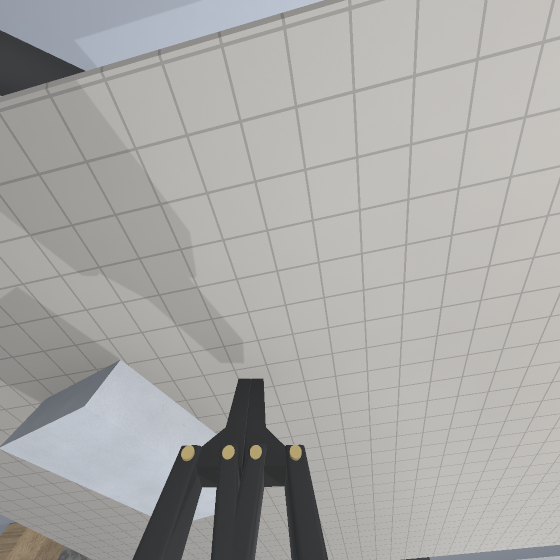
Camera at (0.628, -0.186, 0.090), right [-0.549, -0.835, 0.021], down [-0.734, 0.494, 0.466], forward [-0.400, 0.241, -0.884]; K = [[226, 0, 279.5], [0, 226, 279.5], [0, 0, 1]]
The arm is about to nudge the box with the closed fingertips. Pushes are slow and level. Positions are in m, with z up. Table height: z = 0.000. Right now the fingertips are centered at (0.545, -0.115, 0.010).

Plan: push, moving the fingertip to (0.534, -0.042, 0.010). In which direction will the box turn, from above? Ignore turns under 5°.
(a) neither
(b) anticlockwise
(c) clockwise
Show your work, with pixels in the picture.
The push goes from (251, 389) to (169, 442).
In the picture, it goes mostly left.
The center of mass is at (150, 455). Projected to the push's height, it's at (153, 449).
The push's line passes through the center of mass.
Pushing left, through the center of mass, slides it with almost no turn.
Answer: a

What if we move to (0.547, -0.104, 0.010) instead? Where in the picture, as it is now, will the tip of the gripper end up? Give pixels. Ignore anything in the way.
(232, 395)

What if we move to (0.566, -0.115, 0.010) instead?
(226, 366)

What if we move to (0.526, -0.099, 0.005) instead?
(249, 409)
